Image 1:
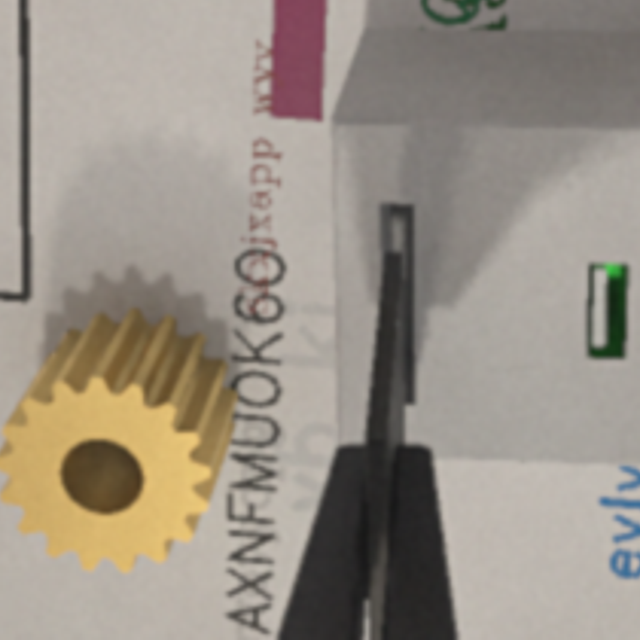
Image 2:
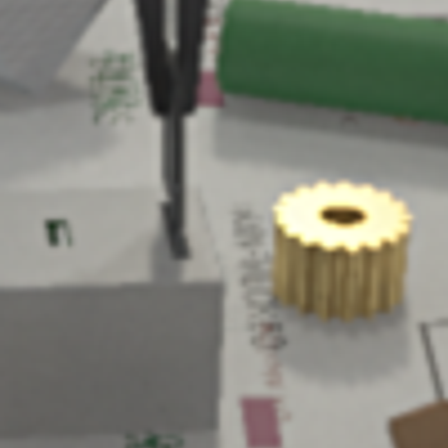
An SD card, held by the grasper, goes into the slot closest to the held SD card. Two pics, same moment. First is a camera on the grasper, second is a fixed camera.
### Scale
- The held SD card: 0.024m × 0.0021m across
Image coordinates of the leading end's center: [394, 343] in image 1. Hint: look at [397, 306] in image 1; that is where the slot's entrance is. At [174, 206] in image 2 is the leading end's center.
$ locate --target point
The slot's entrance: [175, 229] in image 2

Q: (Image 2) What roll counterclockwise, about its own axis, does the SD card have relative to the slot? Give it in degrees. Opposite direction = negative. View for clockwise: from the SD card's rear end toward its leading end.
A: 0

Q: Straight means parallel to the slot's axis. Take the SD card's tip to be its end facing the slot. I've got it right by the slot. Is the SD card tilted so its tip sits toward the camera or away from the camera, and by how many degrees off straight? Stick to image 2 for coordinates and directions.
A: Tip toward the camera, 4°

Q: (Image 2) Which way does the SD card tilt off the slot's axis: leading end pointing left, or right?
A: Right

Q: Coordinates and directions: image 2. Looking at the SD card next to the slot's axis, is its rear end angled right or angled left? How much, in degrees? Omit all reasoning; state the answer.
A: 3 degrees left

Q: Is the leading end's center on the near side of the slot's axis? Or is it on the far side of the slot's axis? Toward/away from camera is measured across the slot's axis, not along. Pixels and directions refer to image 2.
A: Far side

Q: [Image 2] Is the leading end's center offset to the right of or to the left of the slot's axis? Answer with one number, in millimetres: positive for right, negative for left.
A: -0.3

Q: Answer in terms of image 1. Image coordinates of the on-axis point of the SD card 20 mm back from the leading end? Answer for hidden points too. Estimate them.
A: [385, 460]

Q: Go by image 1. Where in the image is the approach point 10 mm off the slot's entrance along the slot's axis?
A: [390, 351]

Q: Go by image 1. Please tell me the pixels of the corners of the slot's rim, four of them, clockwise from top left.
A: [379, 203], [414, 203], [415, 405], [382, 404]

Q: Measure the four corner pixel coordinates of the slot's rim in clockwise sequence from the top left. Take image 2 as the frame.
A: [158, 201], [176, 200], [192, 258], [173, 259]

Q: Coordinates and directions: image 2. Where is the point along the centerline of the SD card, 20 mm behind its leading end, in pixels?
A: [172, 115]

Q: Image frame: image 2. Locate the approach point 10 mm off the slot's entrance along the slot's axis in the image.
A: [176, 186]

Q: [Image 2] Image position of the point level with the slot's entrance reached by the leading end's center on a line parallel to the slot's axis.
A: [173, 224]

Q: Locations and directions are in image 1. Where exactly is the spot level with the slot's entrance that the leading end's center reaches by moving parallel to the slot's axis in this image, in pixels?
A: [397, 324]

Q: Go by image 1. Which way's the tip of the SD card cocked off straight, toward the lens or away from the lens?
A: Toward

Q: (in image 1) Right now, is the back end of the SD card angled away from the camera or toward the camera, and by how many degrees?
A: Away from the camera, 4 degrees
